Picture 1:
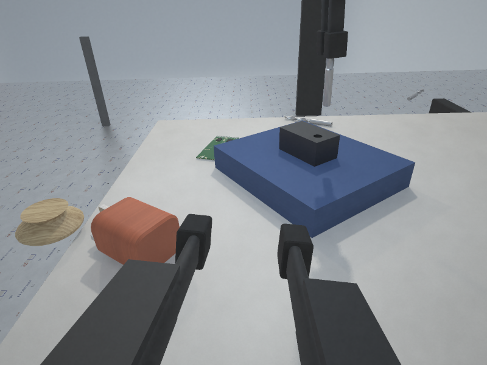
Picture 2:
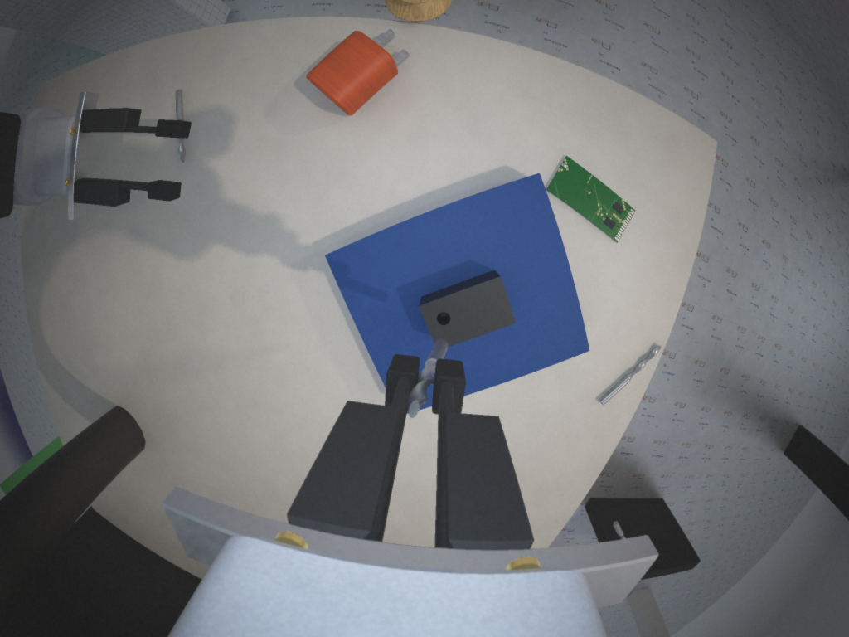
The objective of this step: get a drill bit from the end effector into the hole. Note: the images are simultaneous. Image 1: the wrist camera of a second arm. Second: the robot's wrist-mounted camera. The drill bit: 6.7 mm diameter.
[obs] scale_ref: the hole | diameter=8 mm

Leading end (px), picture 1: (326, 105)
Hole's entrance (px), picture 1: (317, 136)
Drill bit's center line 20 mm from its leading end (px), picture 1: (328, 82)
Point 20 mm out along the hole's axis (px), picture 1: (319, 114)
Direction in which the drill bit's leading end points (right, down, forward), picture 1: [0.09, 0.79, 0.61]
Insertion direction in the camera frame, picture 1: [0.03, 0.87, 0.50]
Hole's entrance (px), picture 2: (443, 318)
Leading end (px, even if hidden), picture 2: (441, 344)
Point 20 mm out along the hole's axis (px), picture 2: (443, 329)
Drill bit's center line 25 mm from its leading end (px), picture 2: (434, 360)
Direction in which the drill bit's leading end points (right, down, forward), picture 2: [0.17, -0.21, 0.96]
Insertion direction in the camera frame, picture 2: [0.05, -0.29, 0.95]
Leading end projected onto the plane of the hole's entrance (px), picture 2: (441, 327)
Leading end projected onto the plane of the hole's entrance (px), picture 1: (323, 135)

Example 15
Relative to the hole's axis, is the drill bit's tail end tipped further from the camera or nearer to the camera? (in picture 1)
Nearer

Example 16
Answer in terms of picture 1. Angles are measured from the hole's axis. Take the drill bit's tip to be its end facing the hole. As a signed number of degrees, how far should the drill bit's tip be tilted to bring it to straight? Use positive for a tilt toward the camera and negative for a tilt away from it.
+8°

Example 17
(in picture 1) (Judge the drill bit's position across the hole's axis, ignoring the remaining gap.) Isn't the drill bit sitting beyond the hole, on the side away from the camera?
Yes

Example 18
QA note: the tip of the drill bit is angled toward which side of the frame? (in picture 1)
Right

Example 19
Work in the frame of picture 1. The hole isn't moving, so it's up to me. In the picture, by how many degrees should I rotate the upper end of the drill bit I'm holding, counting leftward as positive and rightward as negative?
-2°
